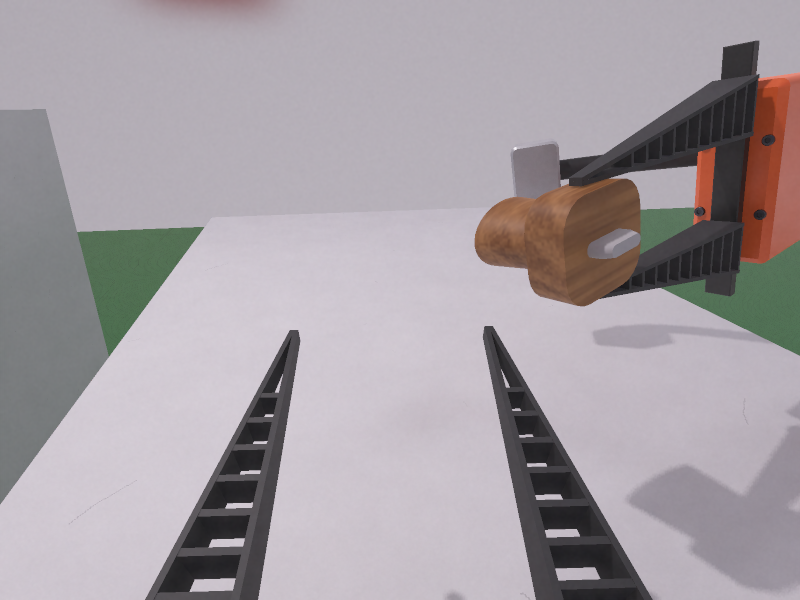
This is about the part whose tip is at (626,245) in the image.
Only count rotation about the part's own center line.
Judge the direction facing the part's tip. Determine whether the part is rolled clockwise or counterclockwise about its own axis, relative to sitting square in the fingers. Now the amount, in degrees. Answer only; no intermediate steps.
Counterclockwise, 3.4°

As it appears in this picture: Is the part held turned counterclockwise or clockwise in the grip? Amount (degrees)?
Counterclockwise, 3.4°
